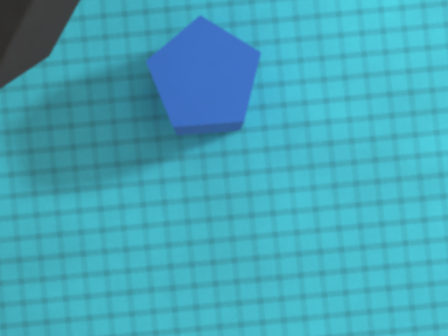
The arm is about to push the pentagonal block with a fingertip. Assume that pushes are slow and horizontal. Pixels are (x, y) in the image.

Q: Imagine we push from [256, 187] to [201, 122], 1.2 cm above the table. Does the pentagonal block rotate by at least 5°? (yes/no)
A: yes
